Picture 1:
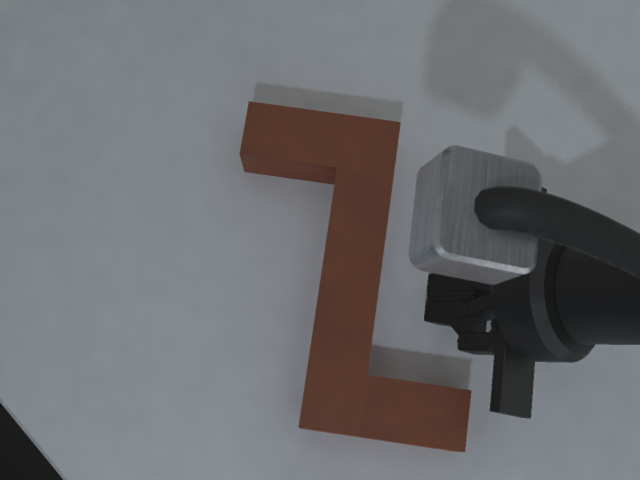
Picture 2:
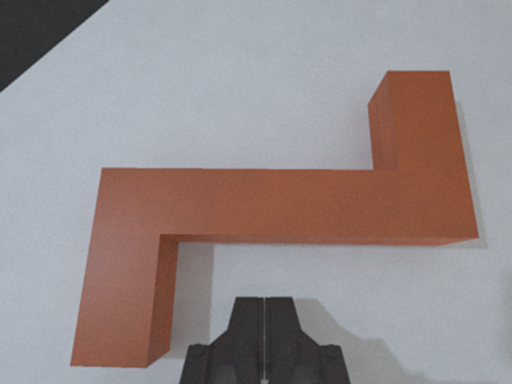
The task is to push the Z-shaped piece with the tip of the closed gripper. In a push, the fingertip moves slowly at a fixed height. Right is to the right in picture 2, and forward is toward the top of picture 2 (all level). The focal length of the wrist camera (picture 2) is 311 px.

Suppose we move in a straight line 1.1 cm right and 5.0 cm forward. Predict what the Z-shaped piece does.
It slides along with almost no turn.

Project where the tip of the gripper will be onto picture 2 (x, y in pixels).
(286, 191)

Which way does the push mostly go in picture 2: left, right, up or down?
up
